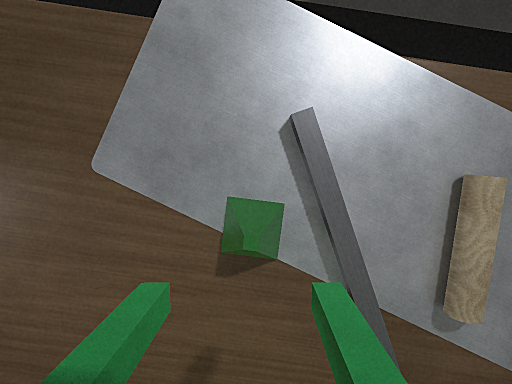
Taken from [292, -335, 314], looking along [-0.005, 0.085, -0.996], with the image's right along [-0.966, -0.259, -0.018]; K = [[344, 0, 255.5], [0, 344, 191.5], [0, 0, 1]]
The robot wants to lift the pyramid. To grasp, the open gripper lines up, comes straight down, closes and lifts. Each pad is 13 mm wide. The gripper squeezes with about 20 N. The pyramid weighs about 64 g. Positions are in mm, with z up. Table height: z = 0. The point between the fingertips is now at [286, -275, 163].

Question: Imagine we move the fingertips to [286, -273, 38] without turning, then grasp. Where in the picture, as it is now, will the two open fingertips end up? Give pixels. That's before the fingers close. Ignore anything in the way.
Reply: [210, 239] and [288, 239]

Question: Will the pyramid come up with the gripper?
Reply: Yes

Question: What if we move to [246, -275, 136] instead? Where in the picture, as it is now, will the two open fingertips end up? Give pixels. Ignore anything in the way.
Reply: [257, 296] and [378, 296]

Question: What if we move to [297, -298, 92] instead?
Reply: [191, 217] and [289, 216]

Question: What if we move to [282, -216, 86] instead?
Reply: [185, 334] and [278, 334]

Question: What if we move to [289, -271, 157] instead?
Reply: [165, 297] and [300, 297]

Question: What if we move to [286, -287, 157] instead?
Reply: [179, 267] and [316, 267]

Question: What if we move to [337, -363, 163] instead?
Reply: [106, 74] and [254, 72]

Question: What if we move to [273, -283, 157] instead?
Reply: [205, 281] and [341, 281]

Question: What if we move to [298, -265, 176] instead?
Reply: [130, 322] and [283, 322]
